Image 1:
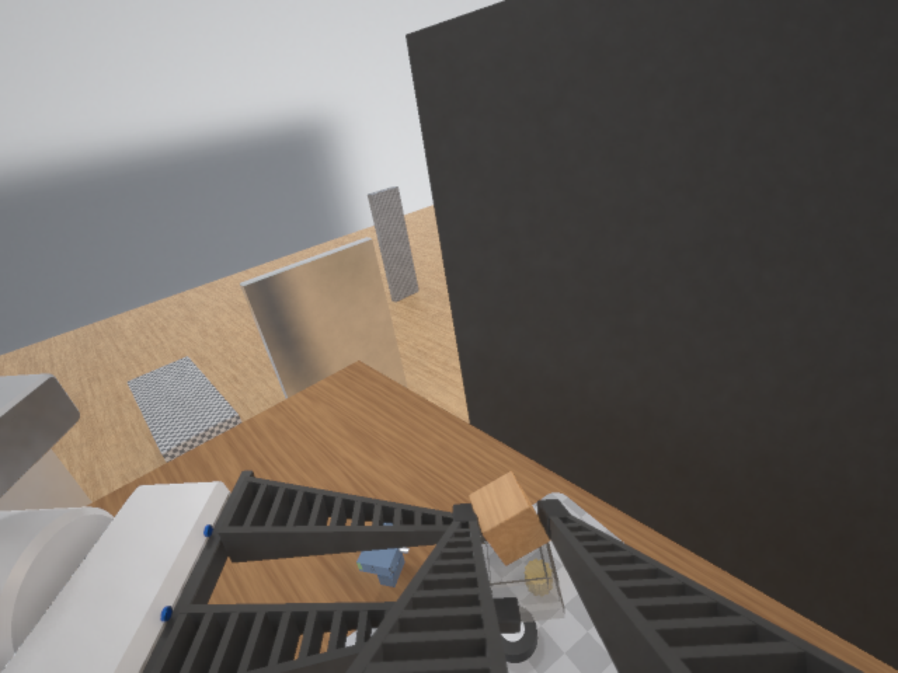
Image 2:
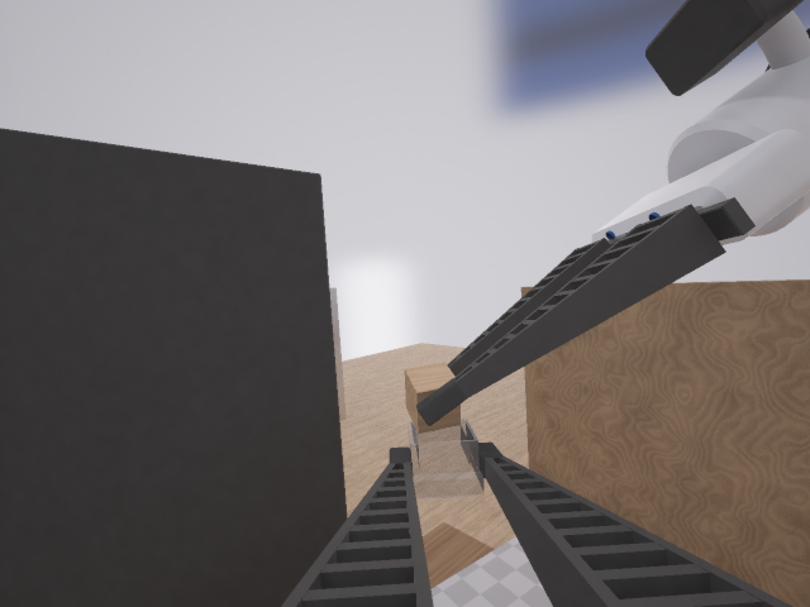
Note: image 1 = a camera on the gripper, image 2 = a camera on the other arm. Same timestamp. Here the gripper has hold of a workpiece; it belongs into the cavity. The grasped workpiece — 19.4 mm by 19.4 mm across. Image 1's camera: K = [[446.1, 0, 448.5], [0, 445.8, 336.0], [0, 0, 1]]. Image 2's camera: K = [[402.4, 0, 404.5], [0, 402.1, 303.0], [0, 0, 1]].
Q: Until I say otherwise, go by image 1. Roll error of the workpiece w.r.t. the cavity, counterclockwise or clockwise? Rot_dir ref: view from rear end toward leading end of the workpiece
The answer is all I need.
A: counterclockwise

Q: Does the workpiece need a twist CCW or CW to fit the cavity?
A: It needs a 12° twist CW.

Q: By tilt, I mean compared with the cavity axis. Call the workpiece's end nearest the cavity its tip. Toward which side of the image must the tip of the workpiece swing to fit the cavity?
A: Left

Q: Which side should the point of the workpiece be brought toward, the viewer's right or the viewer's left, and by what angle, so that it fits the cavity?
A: The viewer's left, 19°

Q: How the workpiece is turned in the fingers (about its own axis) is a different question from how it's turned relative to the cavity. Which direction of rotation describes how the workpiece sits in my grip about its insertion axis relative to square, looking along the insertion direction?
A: Counterclockwise

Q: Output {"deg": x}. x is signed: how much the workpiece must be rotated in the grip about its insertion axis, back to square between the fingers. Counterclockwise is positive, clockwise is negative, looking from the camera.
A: {"deg": -12}

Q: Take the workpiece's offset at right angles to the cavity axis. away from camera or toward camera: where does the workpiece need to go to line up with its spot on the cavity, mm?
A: toward camera, 3 mm

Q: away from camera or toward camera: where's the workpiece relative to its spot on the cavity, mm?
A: away from camera, 3 mm

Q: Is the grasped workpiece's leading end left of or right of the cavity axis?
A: right

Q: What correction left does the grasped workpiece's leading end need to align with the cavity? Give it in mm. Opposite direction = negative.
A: 3
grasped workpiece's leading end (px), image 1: (519, 533)
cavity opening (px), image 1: (514, 550)
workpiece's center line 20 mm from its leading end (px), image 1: (498, 502)
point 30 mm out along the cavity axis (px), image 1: (508, 498)
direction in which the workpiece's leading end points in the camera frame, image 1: [0.45, 0.77, 0.44]
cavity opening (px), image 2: (440, 429)
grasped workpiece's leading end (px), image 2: (432, 416)
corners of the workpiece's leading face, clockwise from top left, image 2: (406, 407), (444, 400), (460, 425), (418, 434)
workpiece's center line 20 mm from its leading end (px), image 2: (431, 378)
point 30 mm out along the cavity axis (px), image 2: (438, 363)
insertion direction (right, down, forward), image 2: [0.04, 1.00, 0.07]
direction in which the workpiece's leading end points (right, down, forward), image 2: [0.04, 0.92, 0.38]
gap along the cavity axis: 5 mm
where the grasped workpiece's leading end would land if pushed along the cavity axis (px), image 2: (432, 427)
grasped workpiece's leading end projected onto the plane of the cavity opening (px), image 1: (520, 542)
